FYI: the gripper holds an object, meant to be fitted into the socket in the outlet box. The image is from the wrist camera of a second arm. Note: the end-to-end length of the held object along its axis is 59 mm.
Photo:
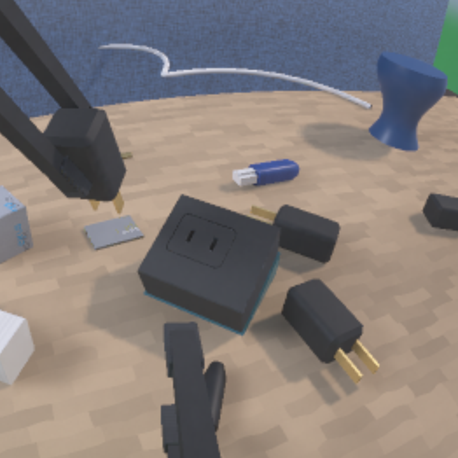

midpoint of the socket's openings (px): [201, 239]
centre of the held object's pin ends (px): [109, 207]
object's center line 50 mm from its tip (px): [77, 138]
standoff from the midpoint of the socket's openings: 1.9 cm
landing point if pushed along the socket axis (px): [118, 228]

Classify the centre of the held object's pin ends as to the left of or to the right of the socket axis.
left

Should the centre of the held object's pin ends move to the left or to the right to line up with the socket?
right

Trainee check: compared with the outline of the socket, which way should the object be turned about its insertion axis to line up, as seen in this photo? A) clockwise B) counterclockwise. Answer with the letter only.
A

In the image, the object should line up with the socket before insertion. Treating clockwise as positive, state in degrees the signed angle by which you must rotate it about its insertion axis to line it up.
+12°

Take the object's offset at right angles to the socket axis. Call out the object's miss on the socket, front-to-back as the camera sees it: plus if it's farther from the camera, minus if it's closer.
+21 mm

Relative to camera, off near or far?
Far

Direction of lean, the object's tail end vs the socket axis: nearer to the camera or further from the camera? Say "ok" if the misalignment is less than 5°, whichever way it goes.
ok
